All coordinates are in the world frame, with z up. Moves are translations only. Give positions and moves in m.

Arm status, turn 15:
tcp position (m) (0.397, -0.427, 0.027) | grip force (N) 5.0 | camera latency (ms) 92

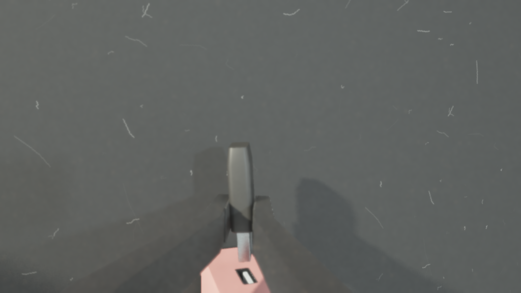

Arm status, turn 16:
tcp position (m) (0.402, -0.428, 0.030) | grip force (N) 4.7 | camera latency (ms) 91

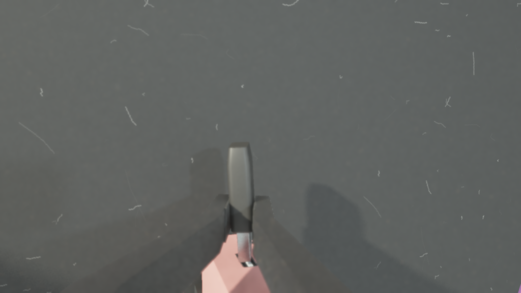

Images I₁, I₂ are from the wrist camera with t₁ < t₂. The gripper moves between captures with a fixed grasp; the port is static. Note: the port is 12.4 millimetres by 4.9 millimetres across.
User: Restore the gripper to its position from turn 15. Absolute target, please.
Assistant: (0.397, -0.427, 0.027)

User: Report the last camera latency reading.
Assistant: 91 ms
